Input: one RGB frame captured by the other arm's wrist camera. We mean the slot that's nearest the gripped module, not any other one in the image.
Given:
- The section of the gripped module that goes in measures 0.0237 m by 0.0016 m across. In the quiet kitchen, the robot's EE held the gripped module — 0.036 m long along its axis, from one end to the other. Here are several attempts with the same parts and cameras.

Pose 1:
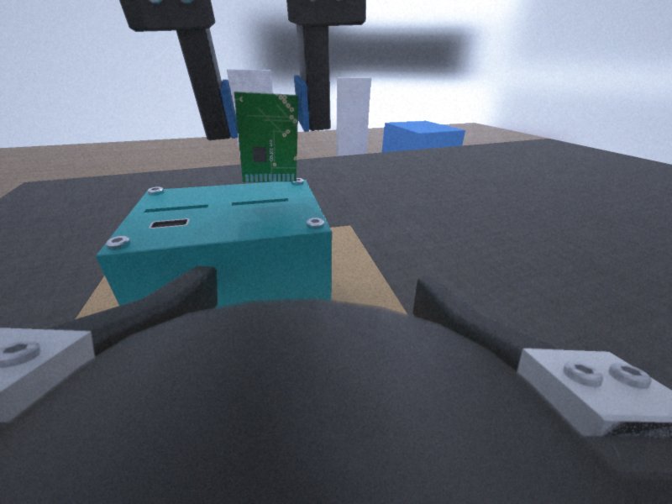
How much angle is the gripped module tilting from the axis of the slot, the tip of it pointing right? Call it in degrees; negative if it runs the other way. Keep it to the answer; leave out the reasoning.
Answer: -3
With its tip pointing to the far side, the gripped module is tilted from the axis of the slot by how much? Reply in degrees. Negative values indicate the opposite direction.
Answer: 9
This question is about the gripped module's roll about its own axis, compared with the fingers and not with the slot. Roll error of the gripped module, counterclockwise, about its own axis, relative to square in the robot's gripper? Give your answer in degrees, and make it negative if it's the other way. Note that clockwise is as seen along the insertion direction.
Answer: 0
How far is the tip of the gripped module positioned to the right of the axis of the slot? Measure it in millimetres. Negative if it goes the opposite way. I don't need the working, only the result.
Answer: 5
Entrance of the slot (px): (260, 201)
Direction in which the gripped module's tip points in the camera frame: [-0.11, 0.77, 0.63]

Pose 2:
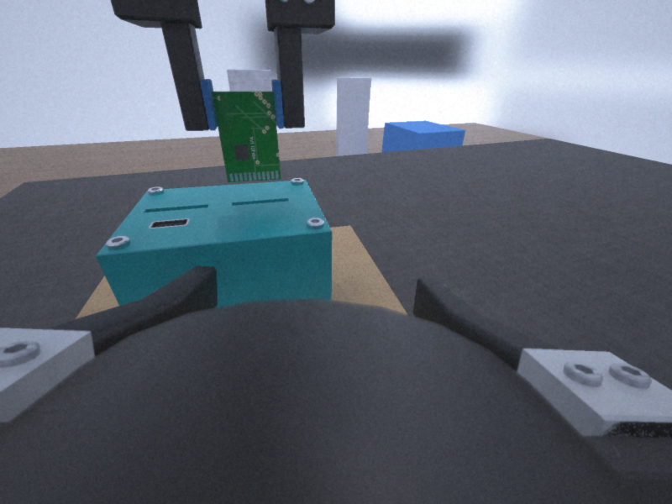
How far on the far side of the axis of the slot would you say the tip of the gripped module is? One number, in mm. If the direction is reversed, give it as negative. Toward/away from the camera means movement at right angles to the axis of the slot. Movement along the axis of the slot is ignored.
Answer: 4
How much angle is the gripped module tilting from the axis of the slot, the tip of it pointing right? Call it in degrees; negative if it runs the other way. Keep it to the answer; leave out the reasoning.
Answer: 0
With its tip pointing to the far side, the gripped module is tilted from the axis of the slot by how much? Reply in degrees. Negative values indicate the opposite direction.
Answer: 0
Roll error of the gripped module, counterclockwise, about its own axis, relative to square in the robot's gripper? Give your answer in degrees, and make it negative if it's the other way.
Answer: 0
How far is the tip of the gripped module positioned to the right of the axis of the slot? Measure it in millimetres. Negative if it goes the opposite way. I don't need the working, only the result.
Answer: -1
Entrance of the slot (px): (260, 201)
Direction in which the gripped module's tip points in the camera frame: [-0.01, 0.85, 0.53]

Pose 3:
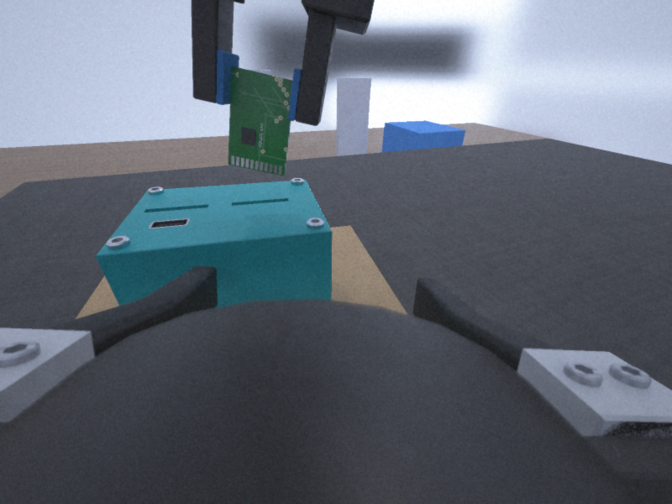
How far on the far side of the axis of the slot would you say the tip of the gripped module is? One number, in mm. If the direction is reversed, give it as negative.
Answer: -4
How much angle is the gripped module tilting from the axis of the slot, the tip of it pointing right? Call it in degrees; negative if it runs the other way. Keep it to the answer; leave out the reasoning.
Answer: -11
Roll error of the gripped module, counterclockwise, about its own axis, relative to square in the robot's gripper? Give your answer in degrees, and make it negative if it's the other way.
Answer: 0
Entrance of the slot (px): (260, 201)
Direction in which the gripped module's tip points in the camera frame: [-0.20, 0.86, 0.47]

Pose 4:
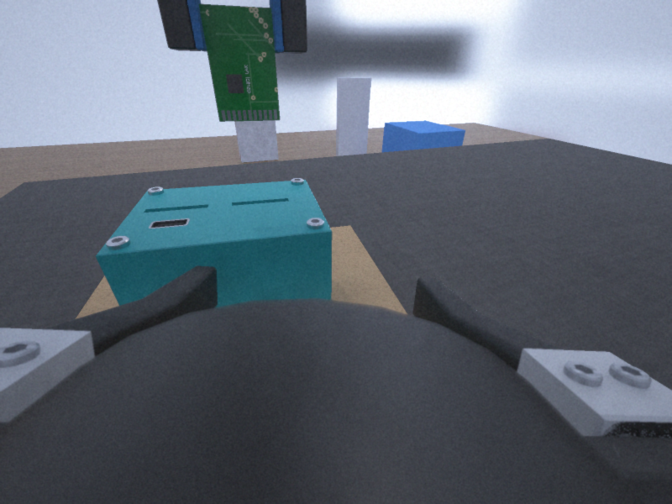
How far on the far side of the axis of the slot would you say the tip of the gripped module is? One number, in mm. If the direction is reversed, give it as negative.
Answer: 0
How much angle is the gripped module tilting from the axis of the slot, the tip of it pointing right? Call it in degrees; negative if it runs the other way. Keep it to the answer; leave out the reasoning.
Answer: 0
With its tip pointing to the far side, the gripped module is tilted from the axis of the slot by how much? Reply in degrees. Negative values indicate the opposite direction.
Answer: 0
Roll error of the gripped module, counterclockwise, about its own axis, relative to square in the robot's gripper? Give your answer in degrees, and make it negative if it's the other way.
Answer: 0
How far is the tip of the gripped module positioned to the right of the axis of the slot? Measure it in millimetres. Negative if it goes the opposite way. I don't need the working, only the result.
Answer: 0
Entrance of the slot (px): (260, 201)
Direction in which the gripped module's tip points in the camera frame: [-0.01, 0.85, 0.53]

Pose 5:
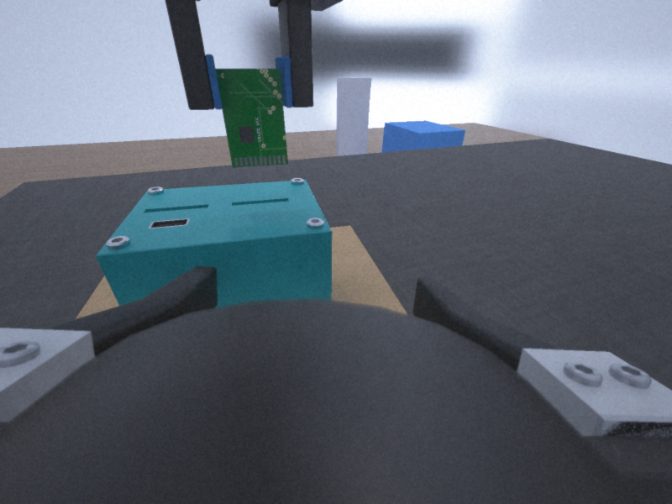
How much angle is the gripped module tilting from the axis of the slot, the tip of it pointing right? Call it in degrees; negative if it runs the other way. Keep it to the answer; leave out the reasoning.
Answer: 1
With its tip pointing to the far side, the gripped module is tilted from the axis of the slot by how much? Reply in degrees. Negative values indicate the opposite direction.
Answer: -2
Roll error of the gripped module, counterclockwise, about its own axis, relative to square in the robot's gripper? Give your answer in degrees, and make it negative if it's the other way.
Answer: -7
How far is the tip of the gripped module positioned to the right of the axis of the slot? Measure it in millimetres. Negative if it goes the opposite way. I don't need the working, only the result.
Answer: 2
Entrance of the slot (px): (260, 201)
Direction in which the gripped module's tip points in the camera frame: [0.01, 0.86, 0.50]

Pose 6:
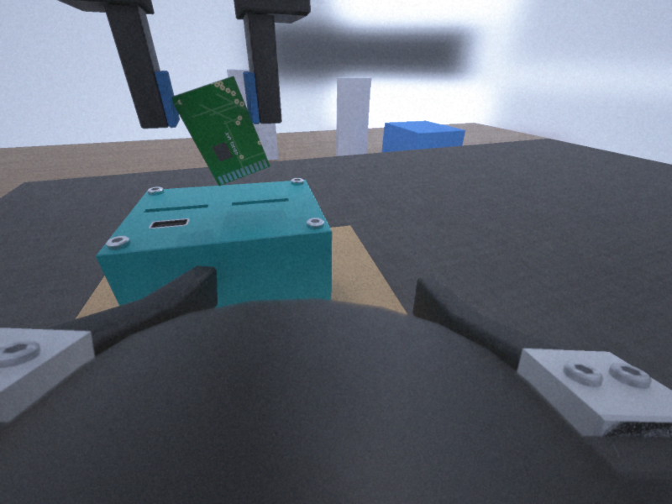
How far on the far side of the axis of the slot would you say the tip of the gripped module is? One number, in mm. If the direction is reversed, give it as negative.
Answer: 0
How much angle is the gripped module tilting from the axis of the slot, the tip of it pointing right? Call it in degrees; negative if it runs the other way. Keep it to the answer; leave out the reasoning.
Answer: 16
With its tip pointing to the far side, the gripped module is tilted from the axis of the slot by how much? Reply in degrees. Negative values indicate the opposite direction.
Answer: 7
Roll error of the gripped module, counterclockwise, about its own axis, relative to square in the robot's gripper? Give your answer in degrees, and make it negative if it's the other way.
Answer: 1
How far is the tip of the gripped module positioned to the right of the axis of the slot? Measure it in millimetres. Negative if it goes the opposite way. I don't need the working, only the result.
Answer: -5
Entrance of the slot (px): (260, 201)
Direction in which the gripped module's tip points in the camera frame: [0.22, 0.72, 0.66]

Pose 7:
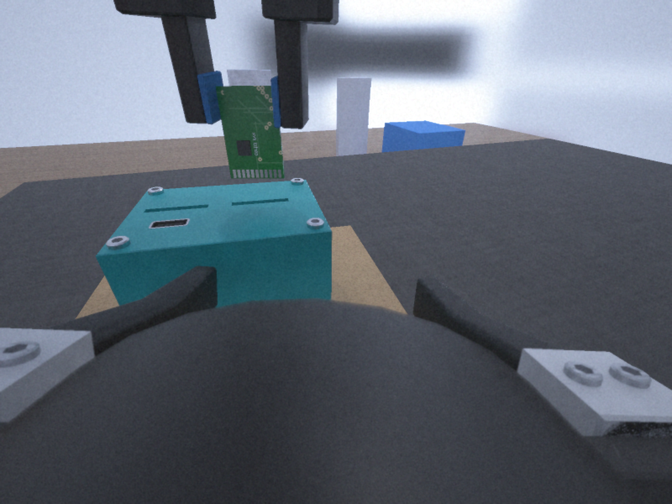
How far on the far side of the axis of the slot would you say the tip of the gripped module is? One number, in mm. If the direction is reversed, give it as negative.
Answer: 0
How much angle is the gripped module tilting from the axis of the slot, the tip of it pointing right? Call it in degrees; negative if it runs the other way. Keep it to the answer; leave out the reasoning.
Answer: 0
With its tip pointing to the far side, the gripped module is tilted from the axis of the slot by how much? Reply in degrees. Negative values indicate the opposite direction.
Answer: -4
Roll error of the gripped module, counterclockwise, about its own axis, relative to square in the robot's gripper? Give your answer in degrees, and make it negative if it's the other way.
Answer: 3
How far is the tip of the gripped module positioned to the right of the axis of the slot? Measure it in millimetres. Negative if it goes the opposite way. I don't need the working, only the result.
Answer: 0
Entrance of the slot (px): (260, 201)
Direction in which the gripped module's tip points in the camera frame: [0.01, 0.88, 0.47]

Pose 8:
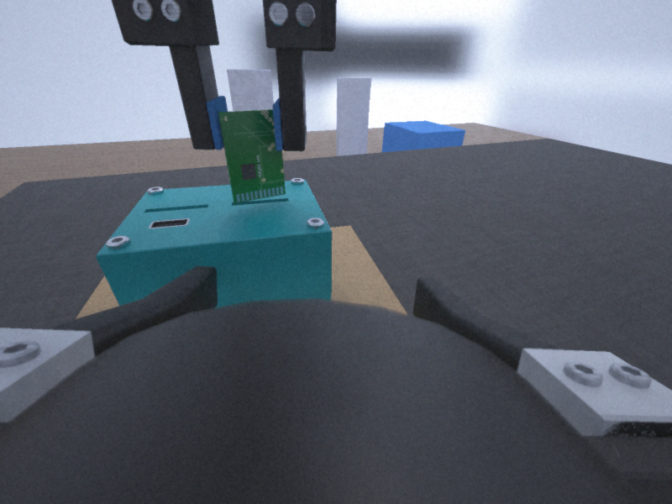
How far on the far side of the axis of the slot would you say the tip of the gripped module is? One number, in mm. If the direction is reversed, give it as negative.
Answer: -3
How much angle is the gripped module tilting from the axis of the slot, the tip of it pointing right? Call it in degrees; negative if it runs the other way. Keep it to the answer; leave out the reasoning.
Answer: 0
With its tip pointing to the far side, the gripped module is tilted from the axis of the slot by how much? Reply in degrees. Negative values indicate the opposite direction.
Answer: 0
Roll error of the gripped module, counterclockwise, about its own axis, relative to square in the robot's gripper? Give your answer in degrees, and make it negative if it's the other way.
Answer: 28
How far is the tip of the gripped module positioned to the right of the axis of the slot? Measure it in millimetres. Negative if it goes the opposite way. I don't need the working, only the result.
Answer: 0
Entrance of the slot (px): (260, 201)
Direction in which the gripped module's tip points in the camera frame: [-0.01, 0.85, 0.53]
